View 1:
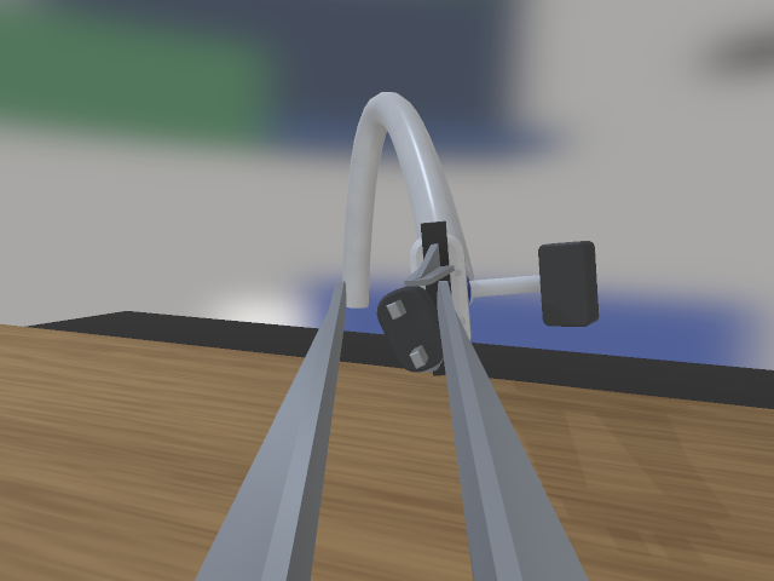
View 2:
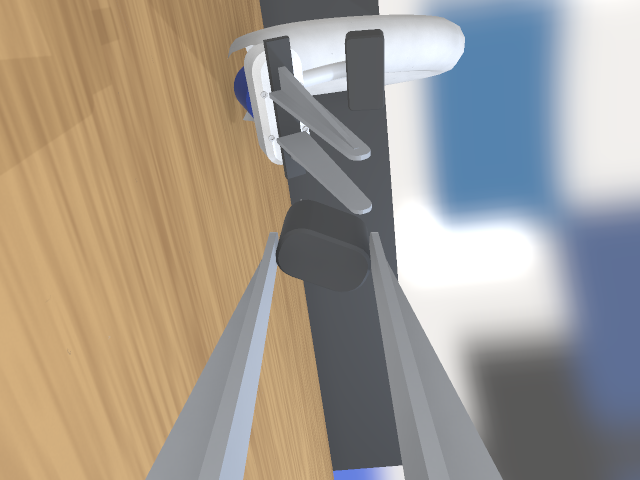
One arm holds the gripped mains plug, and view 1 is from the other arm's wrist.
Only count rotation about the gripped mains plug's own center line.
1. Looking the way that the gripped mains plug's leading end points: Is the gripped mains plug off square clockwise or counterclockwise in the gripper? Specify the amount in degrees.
21° clockwise
